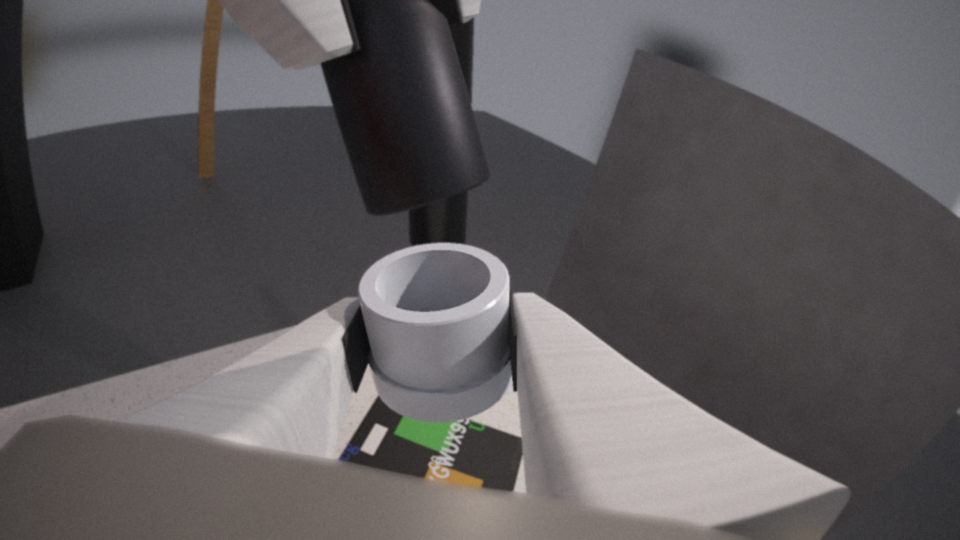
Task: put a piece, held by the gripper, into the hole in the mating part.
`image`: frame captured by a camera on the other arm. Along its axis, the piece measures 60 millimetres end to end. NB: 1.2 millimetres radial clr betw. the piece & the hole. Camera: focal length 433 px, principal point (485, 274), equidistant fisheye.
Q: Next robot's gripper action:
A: Swing the piece's rear end 12° to the right and 12° nearer to the camera, pivoting on its leading end. Shift the piece 1 mm to the left and 8 mm further from the camera. Then push it straight in.
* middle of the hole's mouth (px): (432, 277)
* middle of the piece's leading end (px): (428, 194)
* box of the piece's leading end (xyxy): [370, 175, 488, 216]
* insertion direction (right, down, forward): [0.03, 0.85, 0.52]
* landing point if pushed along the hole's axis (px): (439, 297)
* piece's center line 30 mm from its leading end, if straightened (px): (416, 21)
